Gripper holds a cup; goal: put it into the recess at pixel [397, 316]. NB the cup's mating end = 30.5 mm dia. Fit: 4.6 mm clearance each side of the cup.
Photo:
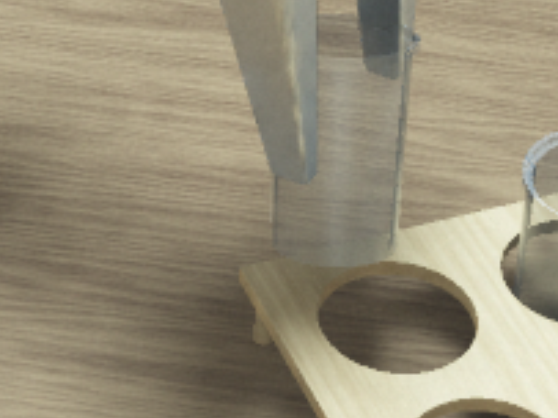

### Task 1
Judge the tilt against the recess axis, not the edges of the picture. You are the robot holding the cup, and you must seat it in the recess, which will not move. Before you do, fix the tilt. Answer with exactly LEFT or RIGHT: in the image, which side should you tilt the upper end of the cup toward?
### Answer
RIGHT
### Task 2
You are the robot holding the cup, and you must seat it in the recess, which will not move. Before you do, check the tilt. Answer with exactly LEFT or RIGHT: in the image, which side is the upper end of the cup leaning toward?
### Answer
LEFT
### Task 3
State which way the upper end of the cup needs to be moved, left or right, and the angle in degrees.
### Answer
Right, 4 degrees
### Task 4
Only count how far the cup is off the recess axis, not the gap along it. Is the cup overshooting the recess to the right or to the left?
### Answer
left
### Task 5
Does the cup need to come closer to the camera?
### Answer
Yes.
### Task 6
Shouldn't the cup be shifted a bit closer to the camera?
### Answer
Yes
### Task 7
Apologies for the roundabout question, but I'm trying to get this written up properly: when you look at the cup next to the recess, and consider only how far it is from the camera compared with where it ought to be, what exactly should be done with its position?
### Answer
Move it closer to the camera
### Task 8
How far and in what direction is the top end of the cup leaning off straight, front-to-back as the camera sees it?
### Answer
21° away from the camera
